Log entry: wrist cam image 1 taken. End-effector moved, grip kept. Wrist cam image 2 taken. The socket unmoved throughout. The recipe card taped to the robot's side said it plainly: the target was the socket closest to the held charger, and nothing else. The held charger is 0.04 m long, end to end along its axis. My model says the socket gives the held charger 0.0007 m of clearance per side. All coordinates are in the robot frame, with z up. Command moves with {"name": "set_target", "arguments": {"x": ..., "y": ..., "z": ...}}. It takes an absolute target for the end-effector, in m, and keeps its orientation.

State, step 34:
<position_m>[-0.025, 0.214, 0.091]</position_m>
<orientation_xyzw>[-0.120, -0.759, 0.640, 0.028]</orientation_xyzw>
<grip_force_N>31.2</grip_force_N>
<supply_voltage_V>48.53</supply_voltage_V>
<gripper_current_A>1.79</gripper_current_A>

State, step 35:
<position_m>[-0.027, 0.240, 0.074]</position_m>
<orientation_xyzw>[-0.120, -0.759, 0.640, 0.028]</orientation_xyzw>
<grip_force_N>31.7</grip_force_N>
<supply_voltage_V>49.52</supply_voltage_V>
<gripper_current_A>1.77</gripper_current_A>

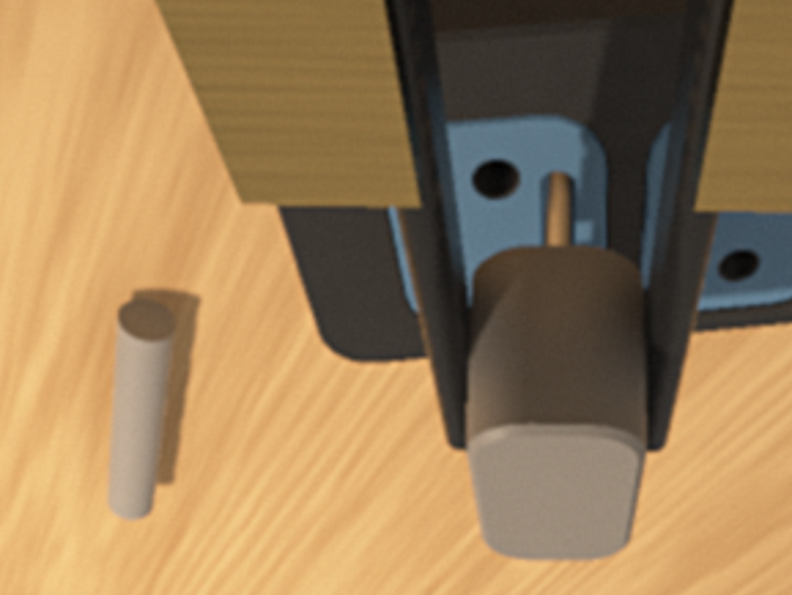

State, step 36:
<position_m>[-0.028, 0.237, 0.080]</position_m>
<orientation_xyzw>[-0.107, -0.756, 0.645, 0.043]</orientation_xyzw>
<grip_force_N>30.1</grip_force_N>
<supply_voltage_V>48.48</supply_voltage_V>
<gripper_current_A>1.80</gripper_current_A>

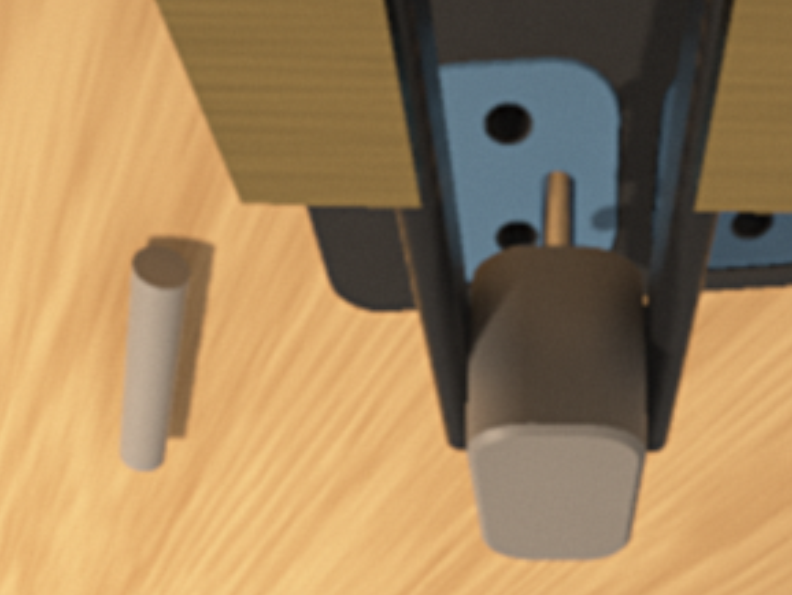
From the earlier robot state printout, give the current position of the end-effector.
[-0.028, 0.237, 0.080]

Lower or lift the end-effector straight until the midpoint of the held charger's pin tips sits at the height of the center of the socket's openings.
{"name": "set_target", "arguments": {"x": -0.028, "y": 0.237, "z": 0.070}}

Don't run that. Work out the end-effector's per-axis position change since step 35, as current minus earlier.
[-0.001, -0.003, 0.006]

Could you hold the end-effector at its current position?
{"name": "set_target", "arguments": {"x": -0.028, "y": 0.237, "z": 0.080}}
